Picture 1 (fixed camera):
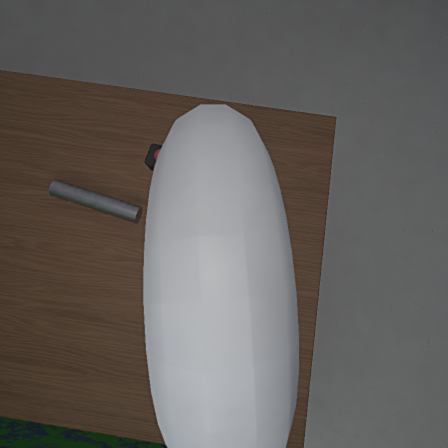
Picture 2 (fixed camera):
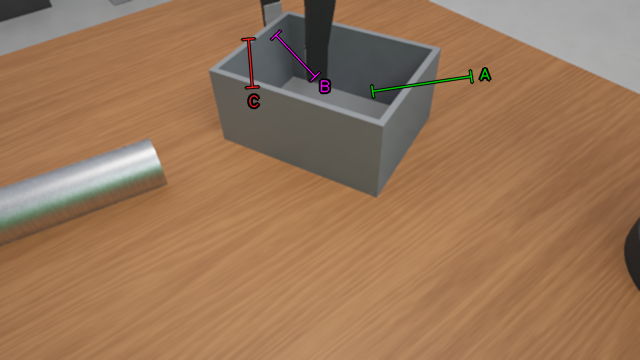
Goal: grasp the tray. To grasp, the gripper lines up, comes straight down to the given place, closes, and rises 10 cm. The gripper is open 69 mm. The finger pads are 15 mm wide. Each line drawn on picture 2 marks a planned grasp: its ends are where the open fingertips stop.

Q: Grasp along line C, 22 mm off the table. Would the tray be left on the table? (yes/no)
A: yes
